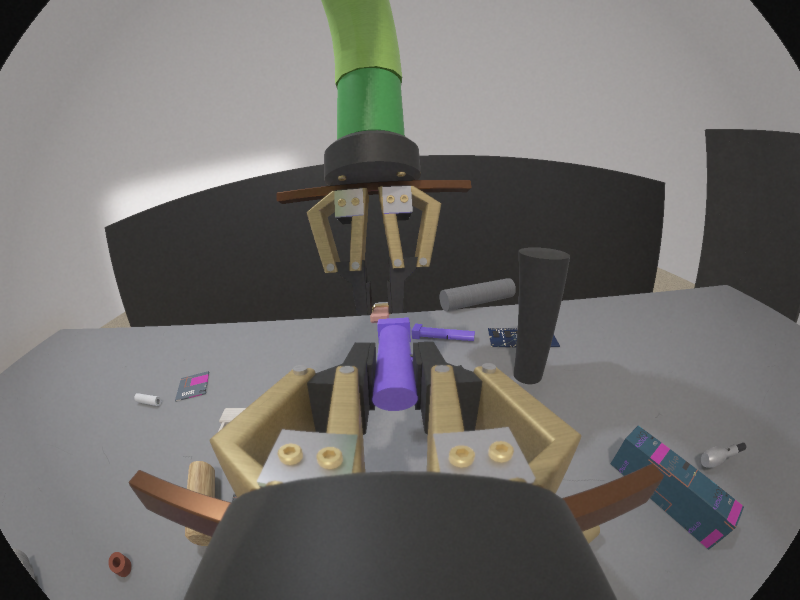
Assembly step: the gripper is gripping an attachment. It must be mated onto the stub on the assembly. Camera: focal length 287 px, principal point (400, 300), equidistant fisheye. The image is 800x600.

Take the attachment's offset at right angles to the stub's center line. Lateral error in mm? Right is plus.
8.1 mm

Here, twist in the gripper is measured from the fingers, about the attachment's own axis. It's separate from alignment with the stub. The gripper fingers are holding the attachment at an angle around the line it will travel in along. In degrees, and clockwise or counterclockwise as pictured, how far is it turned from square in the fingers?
3 degrees, counterclockwise

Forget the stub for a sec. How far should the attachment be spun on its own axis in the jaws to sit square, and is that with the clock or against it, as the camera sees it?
3 degrees with the clock

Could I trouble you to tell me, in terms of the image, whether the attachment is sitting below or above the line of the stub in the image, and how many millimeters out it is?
Below, 5.1 mm

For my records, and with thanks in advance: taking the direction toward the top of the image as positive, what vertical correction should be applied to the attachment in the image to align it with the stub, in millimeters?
+5.1 mm

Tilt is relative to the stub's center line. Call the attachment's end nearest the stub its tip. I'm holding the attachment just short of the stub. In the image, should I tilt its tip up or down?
Down
